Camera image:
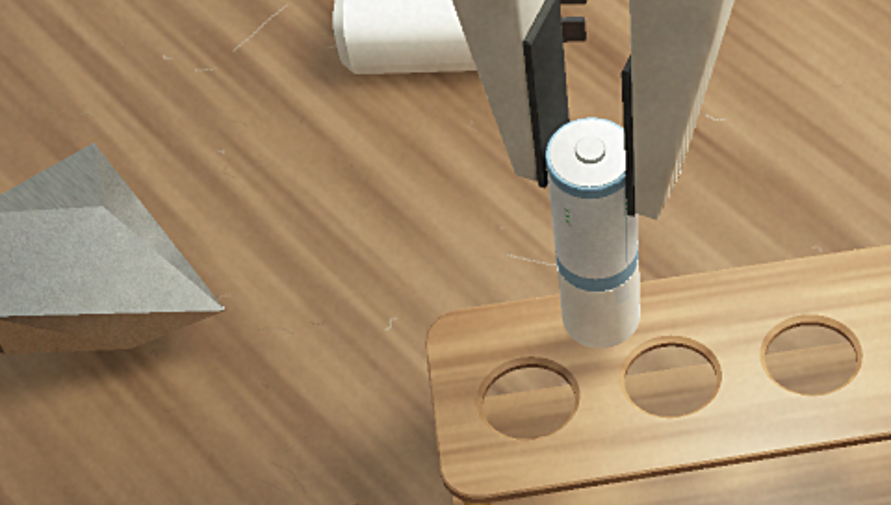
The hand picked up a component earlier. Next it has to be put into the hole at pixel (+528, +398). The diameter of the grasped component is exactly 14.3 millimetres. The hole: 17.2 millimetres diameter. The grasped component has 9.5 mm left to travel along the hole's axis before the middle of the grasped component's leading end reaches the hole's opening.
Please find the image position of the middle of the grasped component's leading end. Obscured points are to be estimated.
(601, 315)
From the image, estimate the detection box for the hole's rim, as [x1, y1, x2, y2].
[481, 360, 574, 436]
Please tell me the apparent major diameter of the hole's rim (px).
93
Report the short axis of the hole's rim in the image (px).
74
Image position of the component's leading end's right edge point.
(639, 311)
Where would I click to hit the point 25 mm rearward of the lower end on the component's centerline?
(596, 239)
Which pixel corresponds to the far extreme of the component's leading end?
(596, 282)
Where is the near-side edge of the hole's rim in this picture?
(532, 435)
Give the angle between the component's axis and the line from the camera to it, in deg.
31.2
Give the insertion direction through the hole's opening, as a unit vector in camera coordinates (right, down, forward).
[0.03, 0.58, 0.81]
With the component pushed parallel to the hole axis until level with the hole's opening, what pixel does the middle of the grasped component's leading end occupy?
(604, 347)
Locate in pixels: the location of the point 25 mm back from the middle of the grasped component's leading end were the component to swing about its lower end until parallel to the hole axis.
(592, 224)
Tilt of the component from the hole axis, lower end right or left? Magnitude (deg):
0.6° left
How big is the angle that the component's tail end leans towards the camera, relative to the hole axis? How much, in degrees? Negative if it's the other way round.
7.7
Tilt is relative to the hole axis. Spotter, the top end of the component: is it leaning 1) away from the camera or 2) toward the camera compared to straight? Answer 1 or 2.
2
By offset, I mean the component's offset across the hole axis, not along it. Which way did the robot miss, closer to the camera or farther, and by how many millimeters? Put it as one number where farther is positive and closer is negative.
+9.5 mm
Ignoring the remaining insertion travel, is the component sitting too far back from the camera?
Yes.
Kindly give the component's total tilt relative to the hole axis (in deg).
7.8
